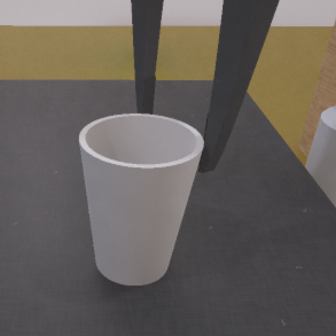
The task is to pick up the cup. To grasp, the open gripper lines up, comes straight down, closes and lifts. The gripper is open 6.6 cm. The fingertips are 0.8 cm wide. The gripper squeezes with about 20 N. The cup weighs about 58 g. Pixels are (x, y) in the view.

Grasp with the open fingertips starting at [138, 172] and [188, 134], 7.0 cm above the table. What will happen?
It's held firmly, and lifts cleanly.
